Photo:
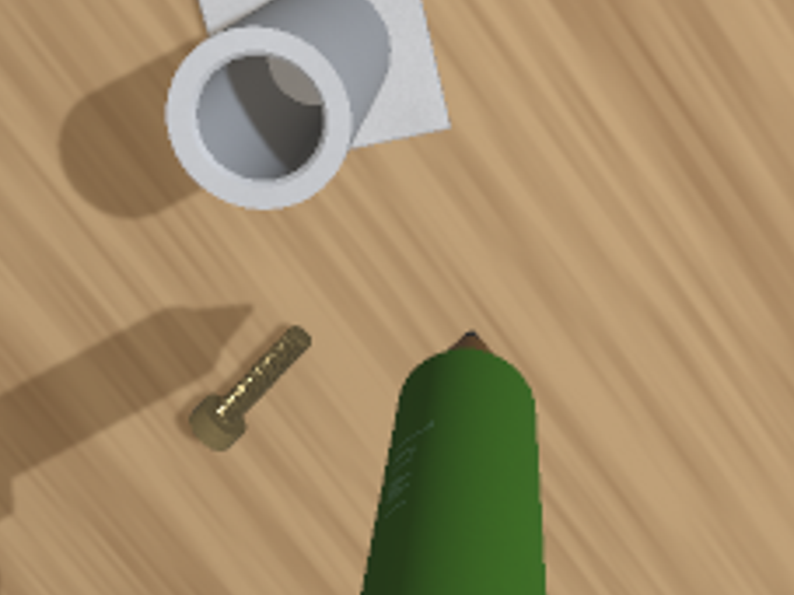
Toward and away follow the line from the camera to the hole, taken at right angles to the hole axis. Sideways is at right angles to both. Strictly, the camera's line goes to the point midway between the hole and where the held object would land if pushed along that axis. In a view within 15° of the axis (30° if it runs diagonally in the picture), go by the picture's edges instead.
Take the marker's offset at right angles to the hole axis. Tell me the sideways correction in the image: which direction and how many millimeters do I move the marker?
Left, 33 mm
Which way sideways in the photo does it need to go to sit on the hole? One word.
left
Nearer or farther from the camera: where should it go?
nearer
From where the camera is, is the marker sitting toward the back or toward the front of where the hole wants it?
back
